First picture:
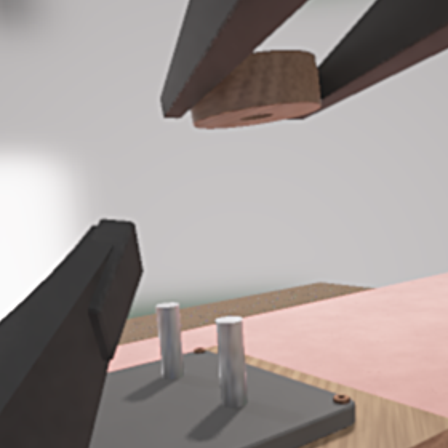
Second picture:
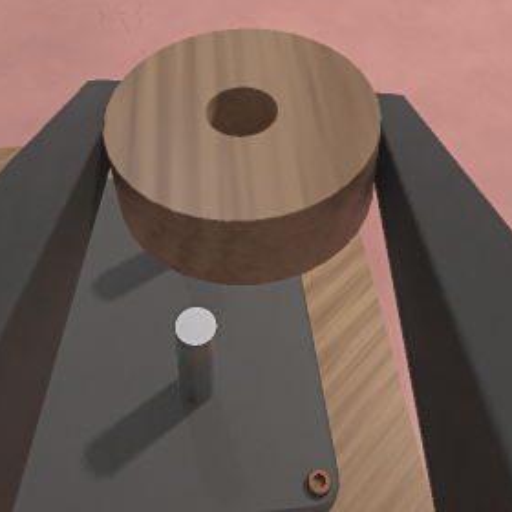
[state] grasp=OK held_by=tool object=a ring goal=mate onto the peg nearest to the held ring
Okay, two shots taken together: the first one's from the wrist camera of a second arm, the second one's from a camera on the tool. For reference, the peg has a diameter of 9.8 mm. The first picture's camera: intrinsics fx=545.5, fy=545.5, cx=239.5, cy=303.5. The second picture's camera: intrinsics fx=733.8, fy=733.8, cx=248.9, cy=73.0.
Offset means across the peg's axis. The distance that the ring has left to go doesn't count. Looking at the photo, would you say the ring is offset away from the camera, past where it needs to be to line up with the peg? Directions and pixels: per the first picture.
No
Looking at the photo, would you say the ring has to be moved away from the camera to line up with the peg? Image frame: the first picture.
Yes
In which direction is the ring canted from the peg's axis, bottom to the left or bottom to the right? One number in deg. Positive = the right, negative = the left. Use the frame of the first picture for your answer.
5
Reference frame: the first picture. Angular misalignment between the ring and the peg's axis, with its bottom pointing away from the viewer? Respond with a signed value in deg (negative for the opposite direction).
1
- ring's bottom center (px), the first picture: (256, 117)
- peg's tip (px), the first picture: (229, 319)
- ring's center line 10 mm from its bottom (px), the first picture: (252, 85)
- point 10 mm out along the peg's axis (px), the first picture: (227, 292)
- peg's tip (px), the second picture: (195, 325)
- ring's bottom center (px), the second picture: (245, 176)
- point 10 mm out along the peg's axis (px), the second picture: (195, 303)
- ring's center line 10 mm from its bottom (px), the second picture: (243, 134)
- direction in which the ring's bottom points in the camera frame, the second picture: [0.04, 0.76, 0.65]
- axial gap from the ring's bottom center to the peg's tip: 68.1 mm
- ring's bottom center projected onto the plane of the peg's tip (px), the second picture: (235, 370)
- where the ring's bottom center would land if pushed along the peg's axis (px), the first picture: (267, 320)
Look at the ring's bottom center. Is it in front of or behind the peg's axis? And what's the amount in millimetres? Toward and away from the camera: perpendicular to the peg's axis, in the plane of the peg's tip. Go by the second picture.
in front, 10.9 mm
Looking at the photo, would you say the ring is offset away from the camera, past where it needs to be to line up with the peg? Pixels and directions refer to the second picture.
No
